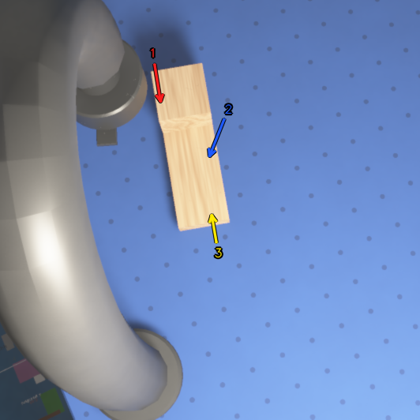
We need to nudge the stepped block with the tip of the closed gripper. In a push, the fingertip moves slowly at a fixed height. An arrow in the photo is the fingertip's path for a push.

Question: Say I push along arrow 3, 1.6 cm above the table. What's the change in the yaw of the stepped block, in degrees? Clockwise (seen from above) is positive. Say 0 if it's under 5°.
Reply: 0
